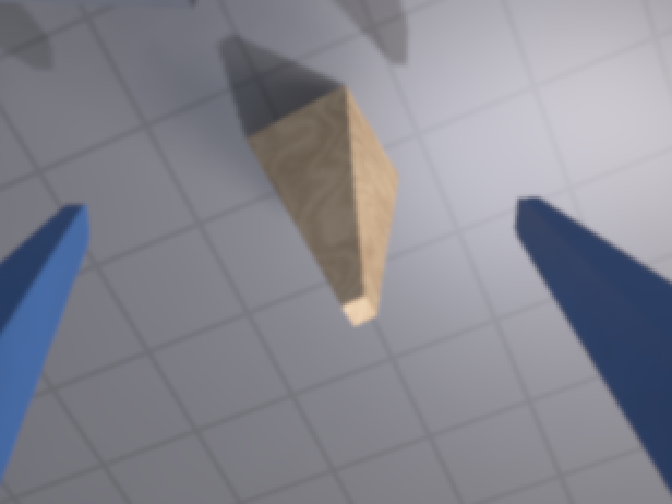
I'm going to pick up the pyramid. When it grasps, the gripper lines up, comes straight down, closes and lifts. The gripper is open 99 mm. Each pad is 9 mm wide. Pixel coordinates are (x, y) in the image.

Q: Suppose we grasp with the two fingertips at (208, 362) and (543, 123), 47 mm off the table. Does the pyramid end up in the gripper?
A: Yes
